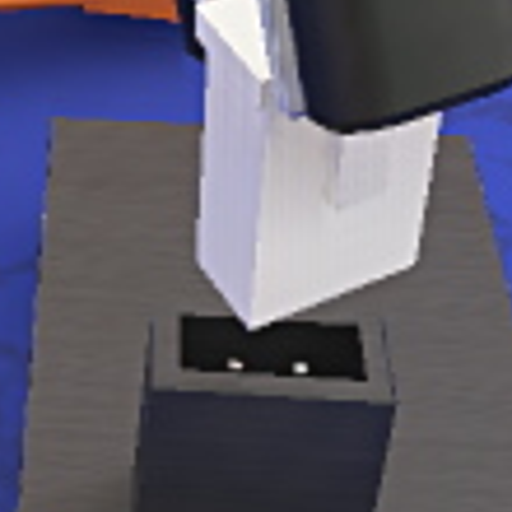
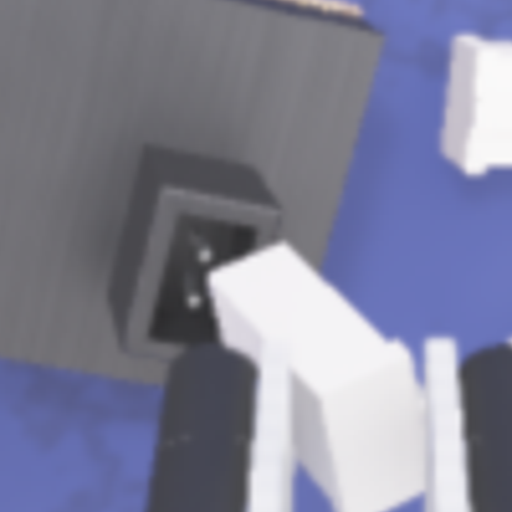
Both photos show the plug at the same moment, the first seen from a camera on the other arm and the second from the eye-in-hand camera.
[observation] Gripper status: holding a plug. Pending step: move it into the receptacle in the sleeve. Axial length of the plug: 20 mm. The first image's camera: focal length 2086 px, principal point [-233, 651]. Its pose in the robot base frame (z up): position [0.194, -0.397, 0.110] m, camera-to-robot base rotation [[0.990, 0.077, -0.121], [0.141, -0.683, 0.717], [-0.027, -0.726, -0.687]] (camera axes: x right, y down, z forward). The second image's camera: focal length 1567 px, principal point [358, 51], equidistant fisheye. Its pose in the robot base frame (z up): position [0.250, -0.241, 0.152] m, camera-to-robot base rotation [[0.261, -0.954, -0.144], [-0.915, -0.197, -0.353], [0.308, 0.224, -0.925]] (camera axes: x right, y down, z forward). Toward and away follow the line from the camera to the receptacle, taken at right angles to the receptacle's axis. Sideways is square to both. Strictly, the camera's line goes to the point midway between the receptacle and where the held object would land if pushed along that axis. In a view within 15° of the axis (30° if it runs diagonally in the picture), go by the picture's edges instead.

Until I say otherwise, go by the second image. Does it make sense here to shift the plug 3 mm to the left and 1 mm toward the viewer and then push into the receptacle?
Not yet. Swing the plug's tail end 11° to the left and 14° toward the viewer, pivoting on its tip. Roll it 29° clockwise, as seen from its tail end. Then make that move, and guide it straight in.
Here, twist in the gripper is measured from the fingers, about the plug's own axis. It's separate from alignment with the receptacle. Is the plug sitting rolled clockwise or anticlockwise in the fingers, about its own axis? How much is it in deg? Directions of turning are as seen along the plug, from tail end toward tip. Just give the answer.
Anticlockwise, 10°
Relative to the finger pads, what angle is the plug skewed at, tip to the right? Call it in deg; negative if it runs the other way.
-29
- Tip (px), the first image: [304, 266]
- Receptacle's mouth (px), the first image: [271, 347]
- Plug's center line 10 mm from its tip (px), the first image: [318, 144]
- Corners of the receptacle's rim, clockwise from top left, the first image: [179, 314], [359, 324], [367, 381], [180, 370]
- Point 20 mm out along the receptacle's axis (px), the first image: [316, 58]
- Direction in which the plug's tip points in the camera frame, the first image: [0.13, 0.56, 0.82]
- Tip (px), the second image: [257, 314]
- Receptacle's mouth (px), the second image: [202, 284]
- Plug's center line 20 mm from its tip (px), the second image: [377, 442]
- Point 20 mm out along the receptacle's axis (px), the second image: [242, 377]
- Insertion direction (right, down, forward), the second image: [-0.24, -0.21, 0.95]
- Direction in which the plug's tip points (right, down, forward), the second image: [-0.48, -0.33, 0.81]
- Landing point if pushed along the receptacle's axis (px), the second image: [240, 281]
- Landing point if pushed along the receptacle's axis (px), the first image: [286, 373]
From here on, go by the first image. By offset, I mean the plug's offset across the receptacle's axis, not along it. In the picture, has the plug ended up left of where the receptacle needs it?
No
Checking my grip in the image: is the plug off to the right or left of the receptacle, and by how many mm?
Right, 1 mm
